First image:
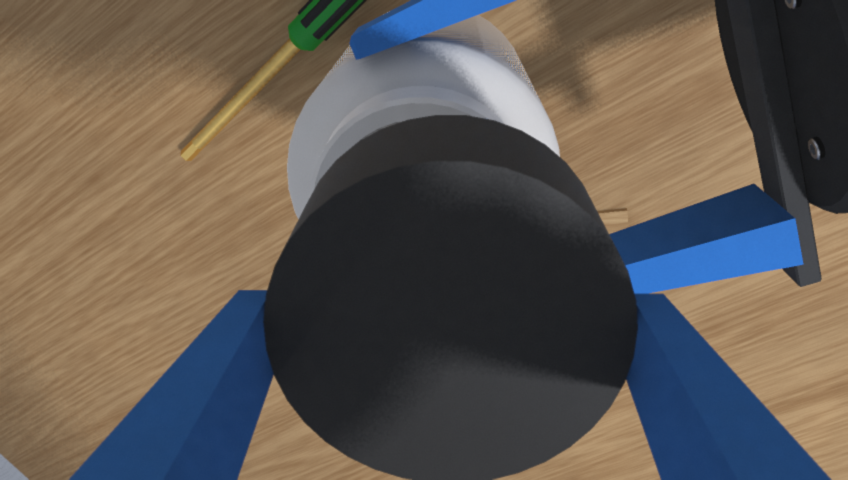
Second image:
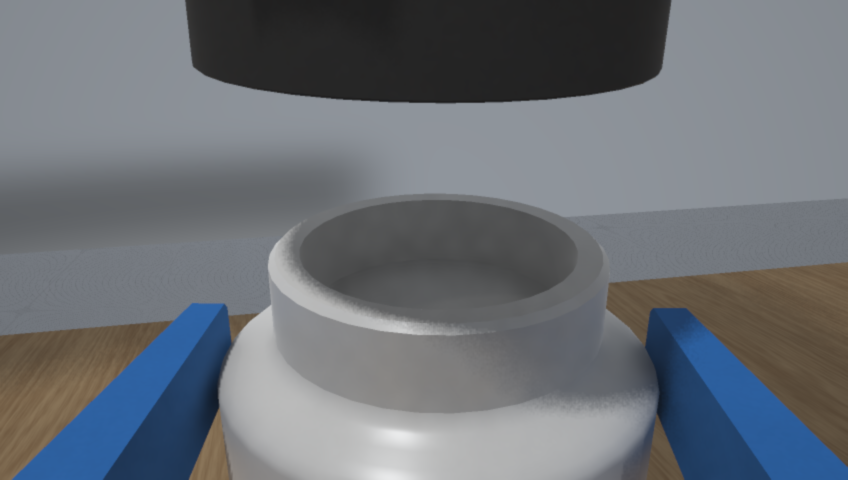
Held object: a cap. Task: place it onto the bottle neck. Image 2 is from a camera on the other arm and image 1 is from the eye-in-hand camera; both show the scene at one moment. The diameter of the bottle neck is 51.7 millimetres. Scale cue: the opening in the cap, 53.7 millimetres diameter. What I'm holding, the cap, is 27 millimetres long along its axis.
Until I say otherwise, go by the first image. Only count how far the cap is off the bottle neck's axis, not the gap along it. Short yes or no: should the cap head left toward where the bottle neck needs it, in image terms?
Yes

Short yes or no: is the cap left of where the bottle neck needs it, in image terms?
No

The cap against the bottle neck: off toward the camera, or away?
toward the camera

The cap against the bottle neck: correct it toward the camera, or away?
away

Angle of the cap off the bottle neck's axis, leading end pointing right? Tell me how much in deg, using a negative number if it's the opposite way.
0.1

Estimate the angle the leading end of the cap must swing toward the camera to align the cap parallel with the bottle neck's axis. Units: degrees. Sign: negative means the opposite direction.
0.7

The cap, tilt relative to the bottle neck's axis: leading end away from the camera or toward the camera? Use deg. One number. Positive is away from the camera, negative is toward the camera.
0.7
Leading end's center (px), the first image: [448, 264]
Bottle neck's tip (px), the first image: [420, 209]
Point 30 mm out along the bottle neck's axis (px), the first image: [414, 268]
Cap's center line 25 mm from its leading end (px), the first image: [448, 332]
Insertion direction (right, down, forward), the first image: [0.03, -0.42, 0.91]
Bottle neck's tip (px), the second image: [438, 244]
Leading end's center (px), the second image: [426, 57]
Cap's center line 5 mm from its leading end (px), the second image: [427, 17]
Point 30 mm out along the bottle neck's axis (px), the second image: [440, 44]
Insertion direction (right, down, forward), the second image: [0.00, 0.92, 0.38]
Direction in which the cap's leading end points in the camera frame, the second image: [-0.01, 0.92, 0.38]
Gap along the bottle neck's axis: 29 mm
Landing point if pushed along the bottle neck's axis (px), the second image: [426, 261]
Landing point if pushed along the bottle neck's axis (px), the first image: [448, 207]

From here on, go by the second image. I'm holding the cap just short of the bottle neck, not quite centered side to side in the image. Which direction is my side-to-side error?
Leftward.

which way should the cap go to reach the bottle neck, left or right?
right

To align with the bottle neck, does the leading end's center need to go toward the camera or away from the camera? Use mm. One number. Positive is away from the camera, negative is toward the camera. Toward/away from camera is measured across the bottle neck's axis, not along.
6

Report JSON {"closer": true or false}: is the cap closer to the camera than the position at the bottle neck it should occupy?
{"closer": true}
